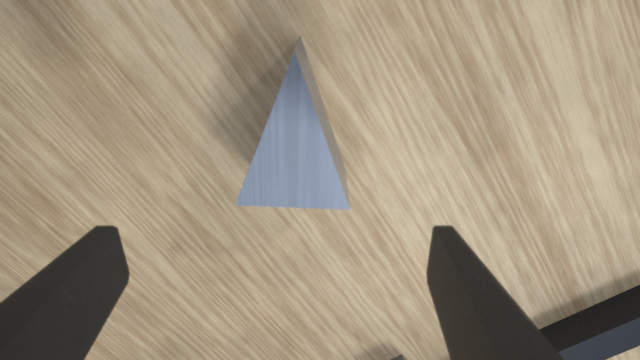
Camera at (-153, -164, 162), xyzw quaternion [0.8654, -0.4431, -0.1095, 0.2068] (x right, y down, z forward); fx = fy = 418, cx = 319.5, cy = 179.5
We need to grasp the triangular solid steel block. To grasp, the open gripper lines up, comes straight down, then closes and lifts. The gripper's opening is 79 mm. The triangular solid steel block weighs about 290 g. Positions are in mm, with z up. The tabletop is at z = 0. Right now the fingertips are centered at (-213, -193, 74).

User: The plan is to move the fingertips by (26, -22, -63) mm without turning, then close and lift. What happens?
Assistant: A finger hits the triangular solid steel block on the way in.
